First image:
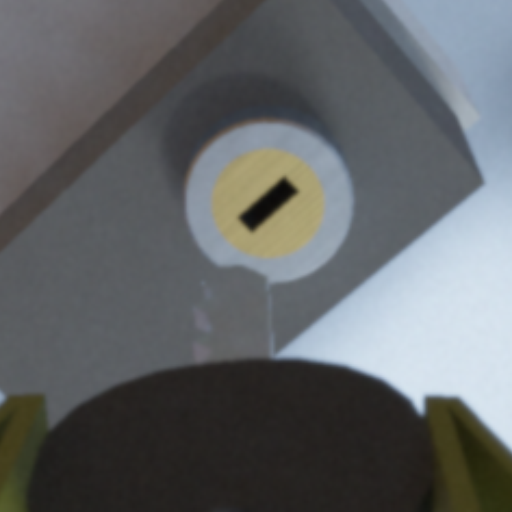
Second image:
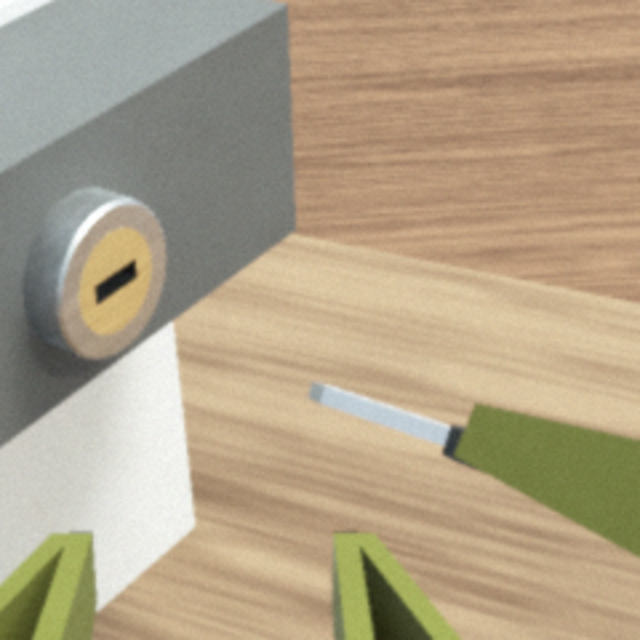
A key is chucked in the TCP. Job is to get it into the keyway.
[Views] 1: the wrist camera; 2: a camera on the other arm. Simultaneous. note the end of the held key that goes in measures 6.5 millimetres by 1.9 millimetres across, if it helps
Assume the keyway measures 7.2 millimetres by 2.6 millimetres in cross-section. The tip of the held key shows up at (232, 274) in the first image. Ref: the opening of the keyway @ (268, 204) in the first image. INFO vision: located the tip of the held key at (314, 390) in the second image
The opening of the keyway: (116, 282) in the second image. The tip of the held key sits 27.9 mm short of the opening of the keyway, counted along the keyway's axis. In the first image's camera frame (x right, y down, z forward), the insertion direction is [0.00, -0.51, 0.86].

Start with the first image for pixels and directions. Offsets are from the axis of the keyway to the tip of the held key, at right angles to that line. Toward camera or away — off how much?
3.0 mm toward the camera.
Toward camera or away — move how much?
3.0 mm away from the camera.
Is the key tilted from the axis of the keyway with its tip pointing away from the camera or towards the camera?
towards
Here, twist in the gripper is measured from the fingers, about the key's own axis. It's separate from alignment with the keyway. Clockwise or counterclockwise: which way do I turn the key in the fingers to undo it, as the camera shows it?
clockwise
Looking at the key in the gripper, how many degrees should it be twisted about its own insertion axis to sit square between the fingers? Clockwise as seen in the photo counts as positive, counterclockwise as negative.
5°
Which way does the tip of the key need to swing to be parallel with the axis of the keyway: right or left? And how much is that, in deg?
right, 2 degrees
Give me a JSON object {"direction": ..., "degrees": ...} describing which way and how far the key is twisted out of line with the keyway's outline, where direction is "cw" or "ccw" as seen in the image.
{"direction": "cw", "degrees": 37}
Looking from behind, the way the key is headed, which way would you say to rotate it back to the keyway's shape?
Counterclockwise.
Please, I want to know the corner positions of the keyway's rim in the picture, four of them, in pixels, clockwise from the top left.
(236, 217), (284, 174), (300, 191), (251, 233)
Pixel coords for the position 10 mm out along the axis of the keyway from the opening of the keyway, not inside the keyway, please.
(267, 237)
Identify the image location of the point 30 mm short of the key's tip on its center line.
(231, 454)
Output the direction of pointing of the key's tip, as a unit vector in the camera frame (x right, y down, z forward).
[-0.03, -0.55, 0.84]
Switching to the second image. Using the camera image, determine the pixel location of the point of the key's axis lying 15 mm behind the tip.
(432, 430)
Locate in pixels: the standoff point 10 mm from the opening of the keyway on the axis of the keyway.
(183, 307)
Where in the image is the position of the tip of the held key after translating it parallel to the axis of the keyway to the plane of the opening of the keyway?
(120, 314)
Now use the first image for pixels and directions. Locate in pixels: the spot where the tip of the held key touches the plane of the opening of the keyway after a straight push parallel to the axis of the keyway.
(240, 175)
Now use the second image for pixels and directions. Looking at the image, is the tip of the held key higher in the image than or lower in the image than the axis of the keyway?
lower
